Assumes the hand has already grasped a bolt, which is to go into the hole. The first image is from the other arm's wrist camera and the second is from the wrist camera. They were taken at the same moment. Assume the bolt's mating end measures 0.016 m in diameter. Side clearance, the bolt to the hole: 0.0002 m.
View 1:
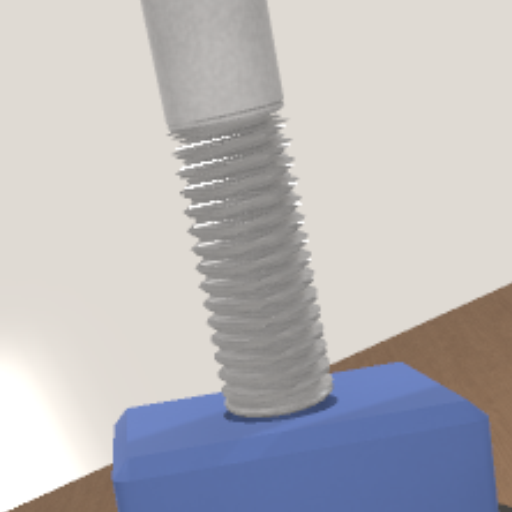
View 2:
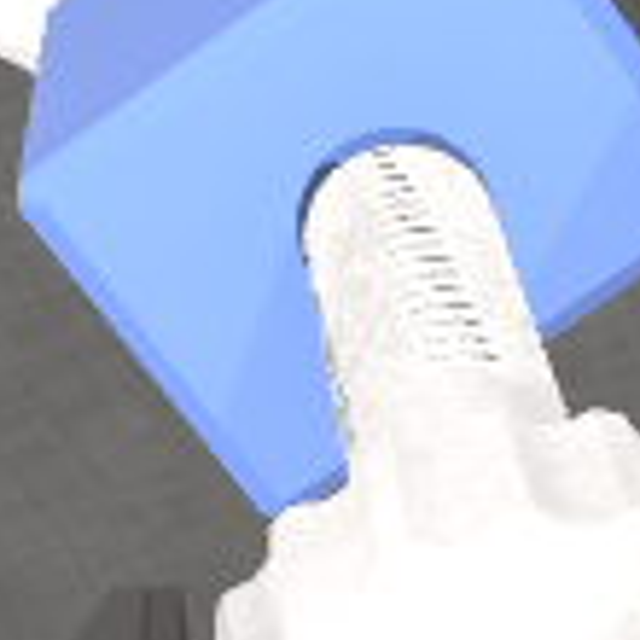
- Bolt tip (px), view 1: (279, 398)
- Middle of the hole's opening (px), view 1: (280, 407)
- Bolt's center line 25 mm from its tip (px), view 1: (246, 223)
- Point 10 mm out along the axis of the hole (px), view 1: (270, 338)
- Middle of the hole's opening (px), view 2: (395, 223)
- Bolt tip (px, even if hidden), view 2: (398, 229)
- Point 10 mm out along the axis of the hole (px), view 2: (407, 261)
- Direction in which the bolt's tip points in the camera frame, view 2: [-0.06, -0.39, 0.92]
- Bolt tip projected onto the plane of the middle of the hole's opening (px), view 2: (397, 224)
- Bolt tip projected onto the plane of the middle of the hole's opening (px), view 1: (280, 407)

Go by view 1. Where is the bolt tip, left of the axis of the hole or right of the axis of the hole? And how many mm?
0.0 mm

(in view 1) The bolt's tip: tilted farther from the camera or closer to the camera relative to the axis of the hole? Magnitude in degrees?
7 degrees farther

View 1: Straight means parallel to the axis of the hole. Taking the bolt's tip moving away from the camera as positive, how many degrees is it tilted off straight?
7°

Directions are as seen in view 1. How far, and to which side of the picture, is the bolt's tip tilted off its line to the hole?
2° to the right

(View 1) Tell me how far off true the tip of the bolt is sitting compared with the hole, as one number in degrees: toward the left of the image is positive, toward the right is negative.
-2°
